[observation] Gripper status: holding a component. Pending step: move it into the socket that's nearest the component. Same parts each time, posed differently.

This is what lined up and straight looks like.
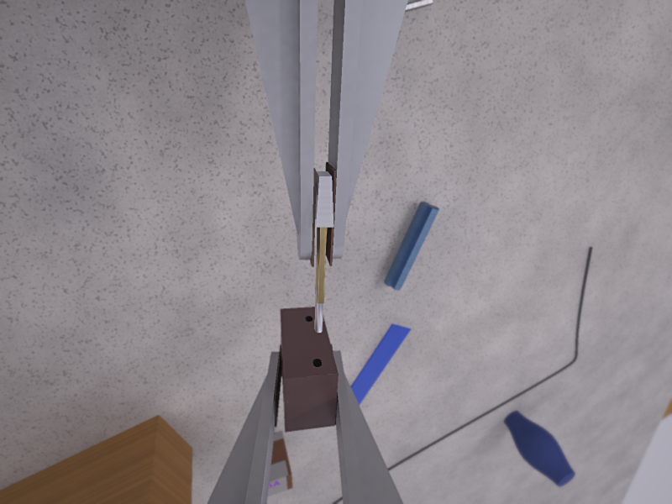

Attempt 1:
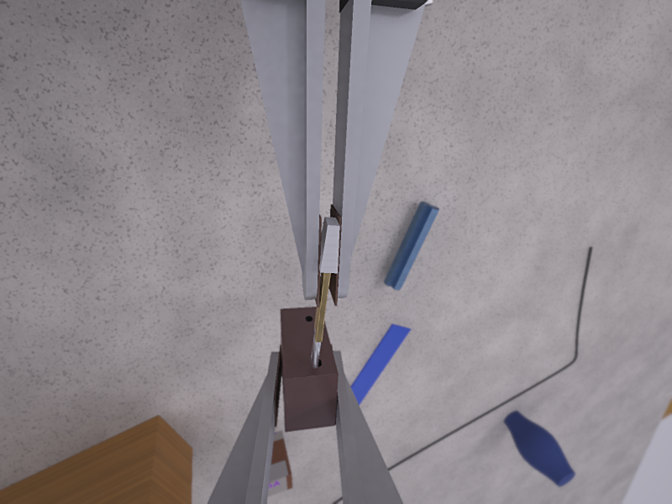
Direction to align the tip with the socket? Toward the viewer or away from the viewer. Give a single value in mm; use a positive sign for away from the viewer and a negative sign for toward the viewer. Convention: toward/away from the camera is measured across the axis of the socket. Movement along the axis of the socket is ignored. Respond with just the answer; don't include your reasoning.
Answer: 2.5
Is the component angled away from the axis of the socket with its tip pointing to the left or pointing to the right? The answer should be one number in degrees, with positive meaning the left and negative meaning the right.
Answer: 4
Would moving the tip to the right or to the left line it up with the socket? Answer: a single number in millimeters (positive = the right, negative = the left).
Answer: 1.0
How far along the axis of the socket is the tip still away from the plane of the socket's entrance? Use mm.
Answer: 1.4 mm
